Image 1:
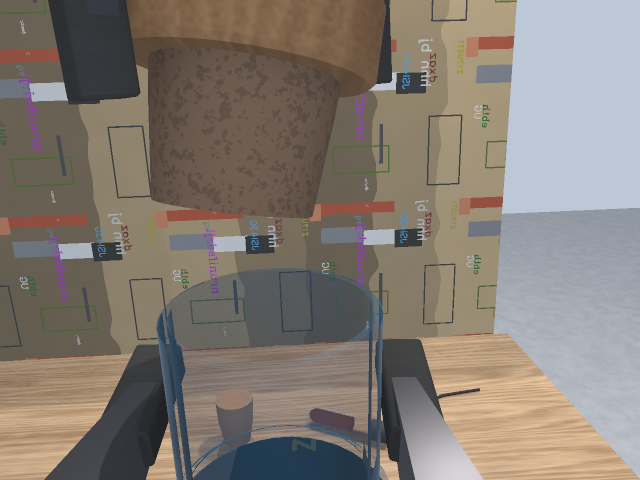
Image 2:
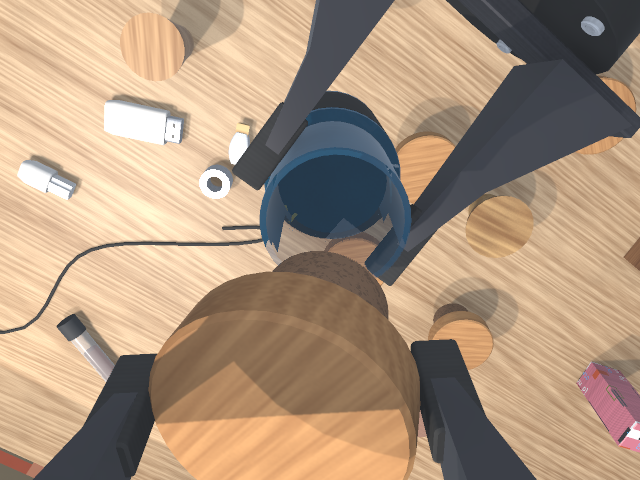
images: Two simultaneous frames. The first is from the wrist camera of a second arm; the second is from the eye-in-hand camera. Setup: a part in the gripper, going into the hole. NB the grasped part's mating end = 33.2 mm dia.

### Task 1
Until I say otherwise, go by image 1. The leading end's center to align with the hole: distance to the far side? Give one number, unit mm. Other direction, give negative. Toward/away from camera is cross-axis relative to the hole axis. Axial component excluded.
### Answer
-15

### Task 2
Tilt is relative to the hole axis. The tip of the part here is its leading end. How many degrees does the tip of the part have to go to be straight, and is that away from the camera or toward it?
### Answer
10°, away from the camera

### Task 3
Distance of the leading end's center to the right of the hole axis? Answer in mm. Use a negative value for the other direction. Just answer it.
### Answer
-5

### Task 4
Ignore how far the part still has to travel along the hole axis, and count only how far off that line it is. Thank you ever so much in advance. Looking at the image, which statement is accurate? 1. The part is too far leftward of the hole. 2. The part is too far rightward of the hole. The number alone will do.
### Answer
1

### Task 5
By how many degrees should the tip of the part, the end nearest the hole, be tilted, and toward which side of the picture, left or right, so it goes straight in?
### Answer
10° to the right

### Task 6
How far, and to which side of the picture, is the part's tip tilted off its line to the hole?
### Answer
10° to the left
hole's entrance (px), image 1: (271, 307)
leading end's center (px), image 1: (234, 206)
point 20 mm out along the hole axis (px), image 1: (265, 190)
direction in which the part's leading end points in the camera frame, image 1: [-0.12, 0.99, 0.12]
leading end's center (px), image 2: (324, 307)
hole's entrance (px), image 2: (335, 223)
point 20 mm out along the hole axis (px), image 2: (337, 256)
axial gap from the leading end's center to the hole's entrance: 14 mm
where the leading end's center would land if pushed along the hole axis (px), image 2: (324, 280)
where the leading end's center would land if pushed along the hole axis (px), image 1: (239, 276)
